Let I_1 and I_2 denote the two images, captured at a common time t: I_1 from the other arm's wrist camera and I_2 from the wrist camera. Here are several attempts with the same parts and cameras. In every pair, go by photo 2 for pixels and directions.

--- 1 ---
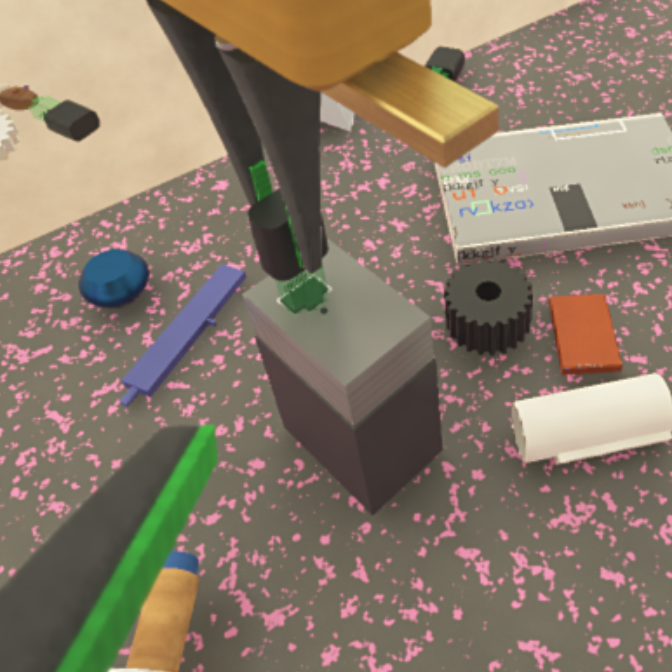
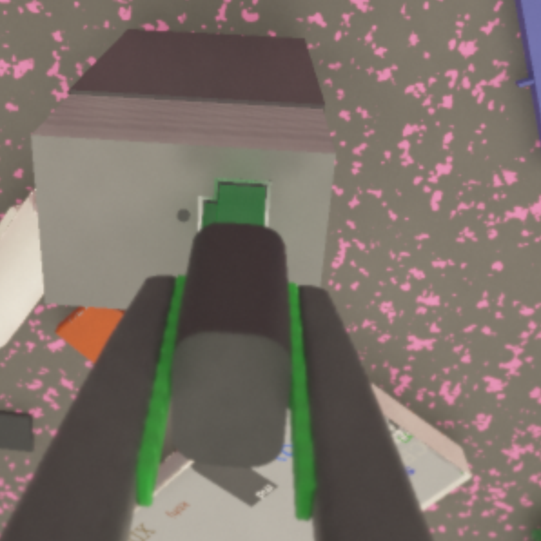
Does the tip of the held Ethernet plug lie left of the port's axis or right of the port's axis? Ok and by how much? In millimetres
0.0 mm

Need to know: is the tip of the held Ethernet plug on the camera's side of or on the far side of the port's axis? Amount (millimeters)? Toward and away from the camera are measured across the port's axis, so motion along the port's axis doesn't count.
0.0 mm

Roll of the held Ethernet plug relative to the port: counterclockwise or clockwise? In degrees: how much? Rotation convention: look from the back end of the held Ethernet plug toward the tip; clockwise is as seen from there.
0 degrees

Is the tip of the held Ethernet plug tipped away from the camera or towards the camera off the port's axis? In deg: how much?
0 degrees

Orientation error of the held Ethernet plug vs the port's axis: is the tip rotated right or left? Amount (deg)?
0 degrees
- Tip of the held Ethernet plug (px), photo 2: [240, 219]

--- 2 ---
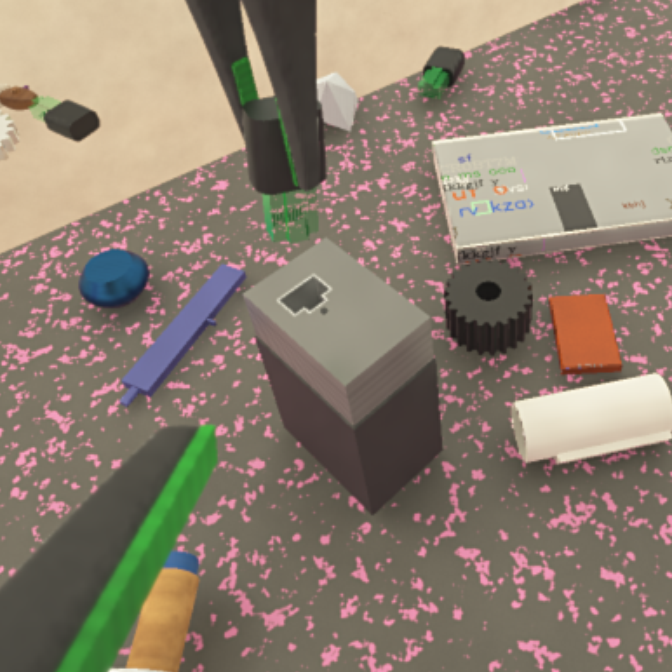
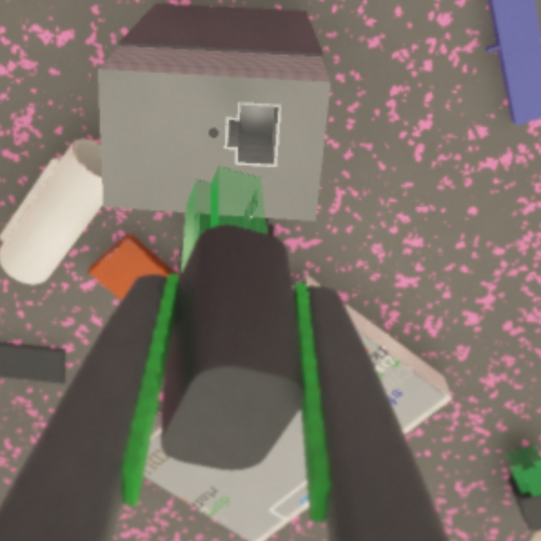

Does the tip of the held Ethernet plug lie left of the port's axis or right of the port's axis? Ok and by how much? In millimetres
Left, 4.7 mm

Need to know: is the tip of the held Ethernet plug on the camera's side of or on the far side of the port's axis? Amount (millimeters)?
Camera's side, 1.5 mm

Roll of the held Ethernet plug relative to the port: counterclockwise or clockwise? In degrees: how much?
Clockwise, 18 degrees

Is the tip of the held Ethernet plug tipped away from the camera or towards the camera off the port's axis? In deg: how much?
Towards, 10 degrees

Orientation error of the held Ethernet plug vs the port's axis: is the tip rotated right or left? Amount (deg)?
Left, 4 degrees
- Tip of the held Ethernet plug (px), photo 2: [226, 200]
